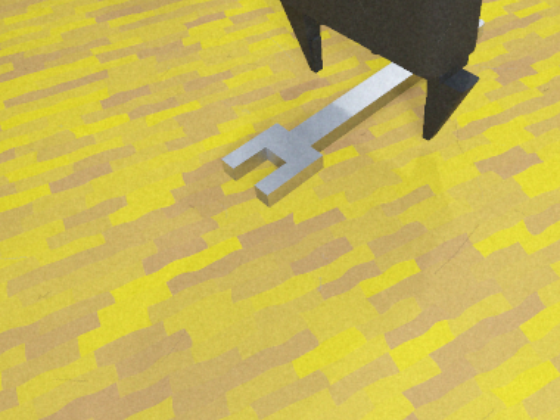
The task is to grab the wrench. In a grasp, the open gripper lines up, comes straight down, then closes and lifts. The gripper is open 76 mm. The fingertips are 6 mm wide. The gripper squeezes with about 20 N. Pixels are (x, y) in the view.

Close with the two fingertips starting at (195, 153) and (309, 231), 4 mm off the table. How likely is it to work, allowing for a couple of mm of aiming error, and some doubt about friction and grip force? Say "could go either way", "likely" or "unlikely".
could go either way
